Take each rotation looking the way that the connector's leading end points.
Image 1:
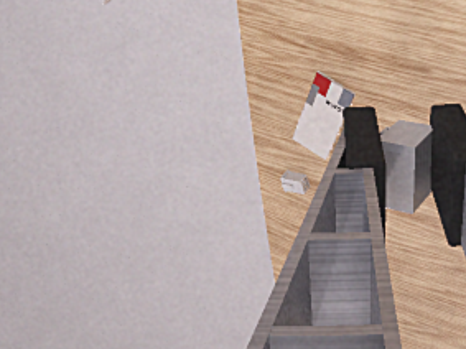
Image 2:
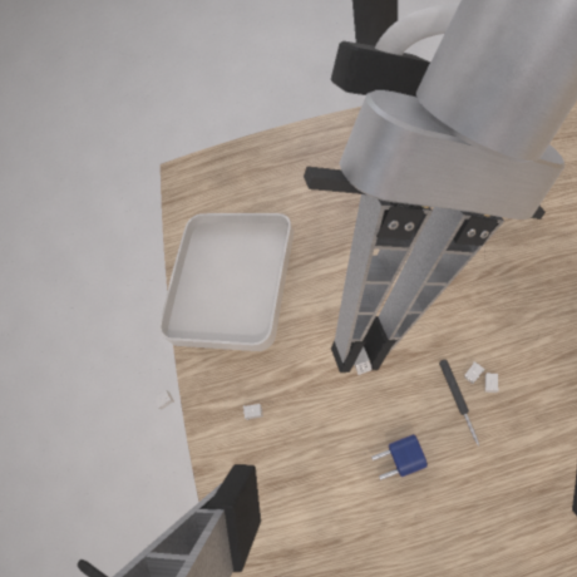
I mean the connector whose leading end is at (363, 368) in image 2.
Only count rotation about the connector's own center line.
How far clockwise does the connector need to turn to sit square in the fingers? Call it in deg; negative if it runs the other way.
-29.8
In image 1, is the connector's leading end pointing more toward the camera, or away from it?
away
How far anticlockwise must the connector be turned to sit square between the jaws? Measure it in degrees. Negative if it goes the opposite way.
29.8
